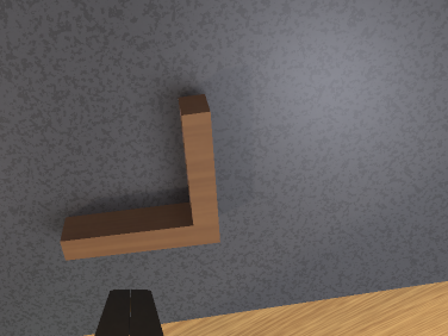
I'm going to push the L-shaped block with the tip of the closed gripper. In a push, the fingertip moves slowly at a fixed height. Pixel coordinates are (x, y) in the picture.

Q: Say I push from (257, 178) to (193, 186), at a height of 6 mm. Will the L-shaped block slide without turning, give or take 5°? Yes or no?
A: Yes
